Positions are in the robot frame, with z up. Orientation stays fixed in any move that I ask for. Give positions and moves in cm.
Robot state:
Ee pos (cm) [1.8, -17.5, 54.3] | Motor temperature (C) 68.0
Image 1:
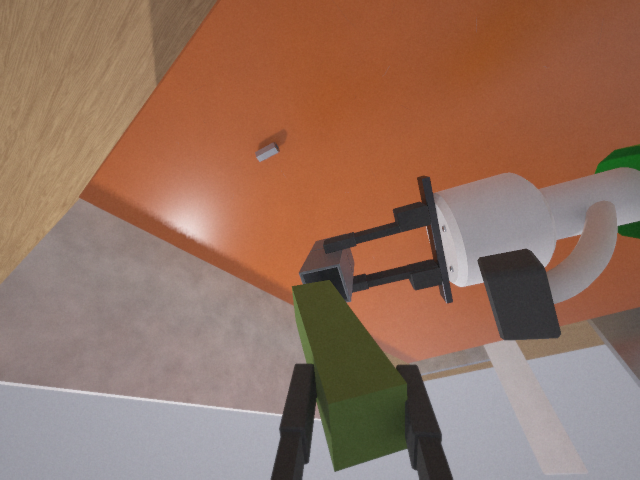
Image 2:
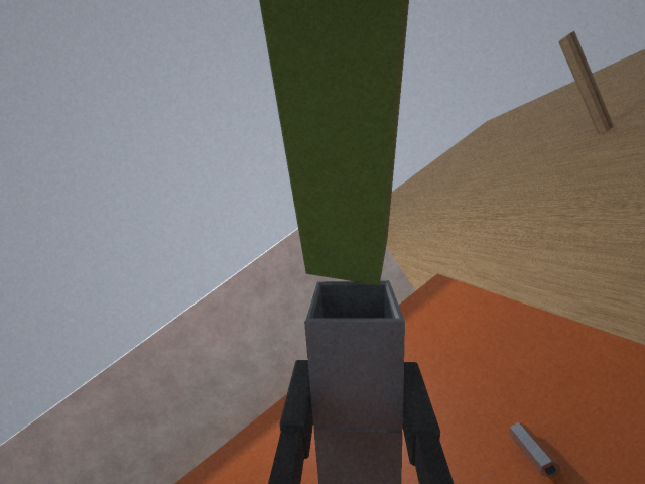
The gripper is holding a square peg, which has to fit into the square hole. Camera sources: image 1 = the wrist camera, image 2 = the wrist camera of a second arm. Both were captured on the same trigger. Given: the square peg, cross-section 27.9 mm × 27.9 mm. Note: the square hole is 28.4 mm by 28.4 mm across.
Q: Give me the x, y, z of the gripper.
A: [1.8, -17.5, 54.3]
